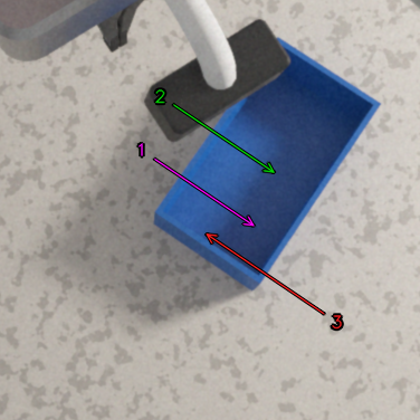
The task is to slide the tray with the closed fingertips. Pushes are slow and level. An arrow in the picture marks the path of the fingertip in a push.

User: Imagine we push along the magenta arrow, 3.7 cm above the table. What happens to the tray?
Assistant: It slides, and turns counterclockwise by about 35° (seen from above).
